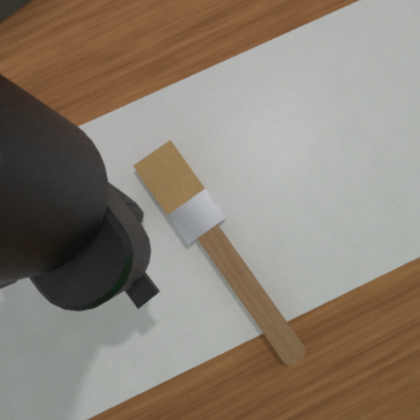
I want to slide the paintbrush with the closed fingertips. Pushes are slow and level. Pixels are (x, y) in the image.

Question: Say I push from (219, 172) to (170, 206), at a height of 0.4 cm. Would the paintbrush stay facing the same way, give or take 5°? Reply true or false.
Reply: false
